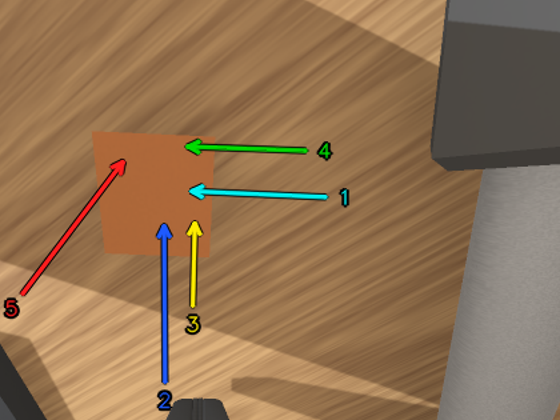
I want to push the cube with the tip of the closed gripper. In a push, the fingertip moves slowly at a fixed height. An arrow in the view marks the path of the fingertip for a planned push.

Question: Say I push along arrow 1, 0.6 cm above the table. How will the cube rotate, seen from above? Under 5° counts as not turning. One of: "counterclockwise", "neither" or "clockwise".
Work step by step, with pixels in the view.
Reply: The push goes from (325, 197) to (191, 191).
In the view, it goes mostly left.
The center of mass is at (162, 193).
The push's line passes through the center of mass.
Pushing left, through the center of mass, slides it with almost no turn.
Answer: neither
